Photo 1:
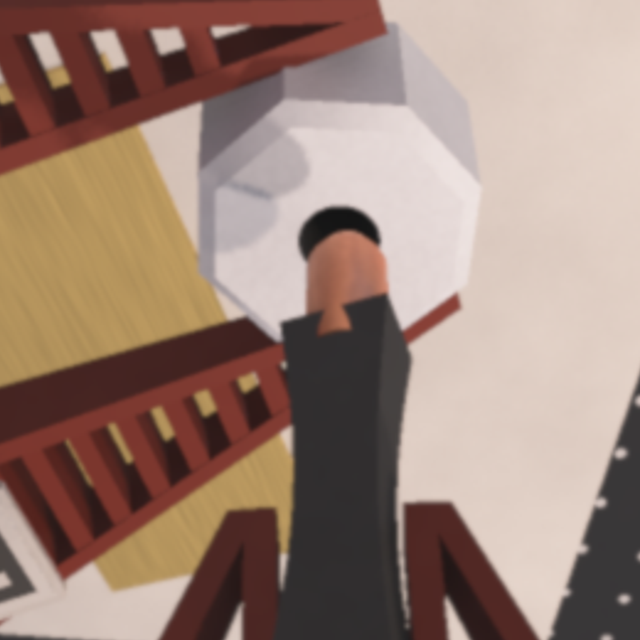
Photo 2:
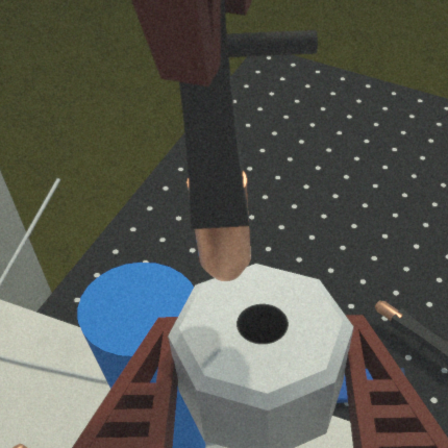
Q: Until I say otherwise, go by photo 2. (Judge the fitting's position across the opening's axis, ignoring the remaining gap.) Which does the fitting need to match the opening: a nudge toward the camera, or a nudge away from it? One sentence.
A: It needs a nudge toward the camera.

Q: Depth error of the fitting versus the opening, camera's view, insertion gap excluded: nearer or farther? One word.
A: farther

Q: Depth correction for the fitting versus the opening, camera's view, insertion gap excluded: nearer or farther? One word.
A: nearer

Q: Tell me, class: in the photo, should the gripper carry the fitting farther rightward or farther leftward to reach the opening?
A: It should carry it farther rightward.

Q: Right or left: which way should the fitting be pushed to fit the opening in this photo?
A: It should be pushed to the right.

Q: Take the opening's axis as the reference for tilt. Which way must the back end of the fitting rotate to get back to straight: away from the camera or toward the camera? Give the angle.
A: Away from the camera, 1.7°

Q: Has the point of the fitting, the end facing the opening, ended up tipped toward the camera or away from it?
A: Away from it

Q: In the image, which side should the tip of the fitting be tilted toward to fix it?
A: Left

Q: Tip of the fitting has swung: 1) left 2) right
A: 2
